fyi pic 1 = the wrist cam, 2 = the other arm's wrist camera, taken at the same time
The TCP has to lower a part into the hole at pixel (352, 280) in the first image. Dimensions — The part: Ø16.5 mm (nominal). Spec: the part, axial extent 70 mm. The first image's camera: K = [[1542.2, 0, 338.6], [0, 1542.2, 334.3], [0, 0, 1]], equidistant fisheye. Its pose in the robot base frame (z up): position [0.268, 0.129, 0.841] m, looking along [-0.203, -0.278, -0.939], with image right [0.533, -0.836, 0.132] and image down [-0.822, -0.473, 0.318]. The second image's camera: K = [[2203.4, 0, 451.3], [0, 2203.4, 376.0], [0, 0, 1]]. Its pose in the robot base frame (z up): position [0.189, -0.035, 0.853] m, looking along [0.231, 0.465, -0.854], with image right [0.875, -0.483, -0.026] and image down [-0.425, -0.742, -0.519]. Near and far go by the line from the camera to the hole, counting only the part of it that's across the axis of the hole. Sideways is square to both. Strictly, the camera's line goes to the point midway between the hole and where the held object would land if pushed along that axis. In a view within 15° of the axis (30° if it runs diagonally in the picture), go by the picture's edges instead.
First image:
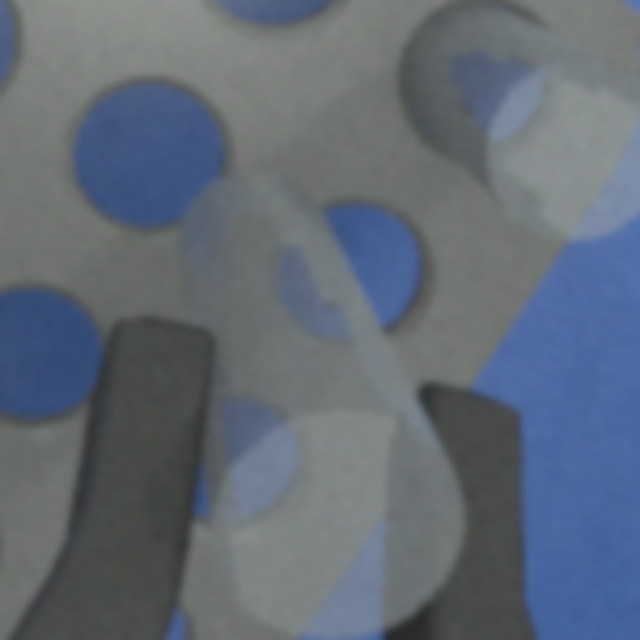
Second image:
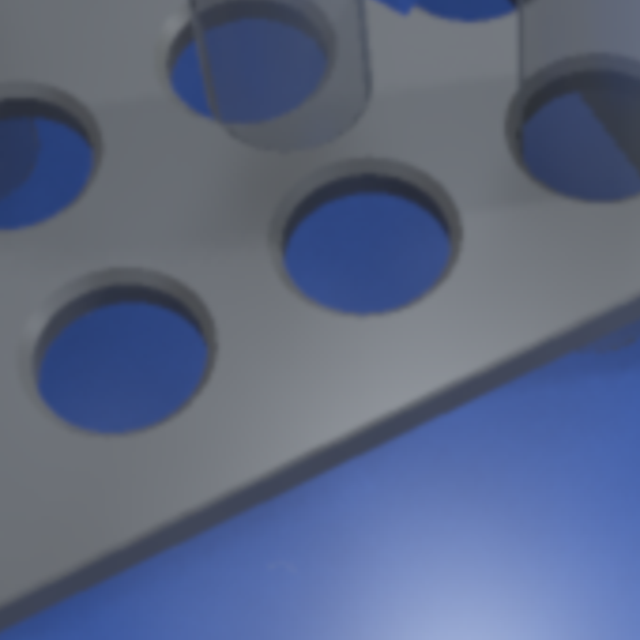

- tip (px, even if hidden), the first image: (252, 243)
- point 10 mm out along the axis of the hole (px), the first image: (365, 306)
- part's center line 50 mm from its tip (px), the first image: (304, 415)
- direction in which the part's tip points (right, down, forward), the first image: [-0.13, -0.32, 0.94]
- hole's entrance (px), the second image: (365, 235)
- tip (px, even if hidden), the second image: (290, 91)
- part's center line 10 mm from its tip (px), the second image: (281, 25)
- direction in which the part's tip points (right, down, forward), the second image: [0.03, 0.52, 0.85]
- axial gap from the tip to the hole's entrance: 8 mm
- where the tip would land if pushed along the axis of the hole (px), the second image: (297, 141)
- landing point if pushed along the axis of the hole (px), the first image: (246, 224)
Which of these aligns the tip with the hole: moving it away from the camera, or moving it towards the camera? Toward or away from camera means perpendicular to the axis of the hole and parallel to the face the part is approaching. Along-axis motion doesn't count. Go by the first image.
away
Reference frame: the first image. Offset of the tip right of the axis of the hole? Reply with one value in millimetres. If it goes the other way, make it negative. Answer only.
-9
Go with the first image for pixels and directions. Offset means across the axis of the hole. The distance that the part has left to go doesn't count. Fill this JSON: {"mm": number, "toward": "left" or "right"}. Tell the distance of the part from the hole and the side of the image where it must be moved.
{"mm": 9, "toward": "right"}
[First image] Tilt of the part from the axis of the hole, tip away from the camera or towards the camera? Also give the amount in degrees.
0.0 degrees
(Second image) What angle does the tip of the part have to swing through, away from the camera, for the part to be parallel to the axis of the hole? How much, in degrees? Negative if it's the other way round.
0.0
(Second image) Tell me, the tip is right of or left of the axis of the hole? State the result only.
left
